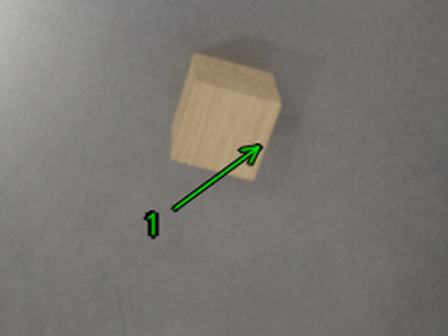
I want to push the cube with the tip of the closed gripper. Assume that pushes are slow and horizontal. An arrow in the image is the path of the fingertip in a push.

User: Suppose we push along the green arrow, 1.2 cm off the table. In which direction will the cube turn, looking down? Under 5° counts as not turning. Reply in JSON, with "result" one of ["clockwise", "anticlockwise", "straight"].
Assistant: {"result": "anticlockwise"}
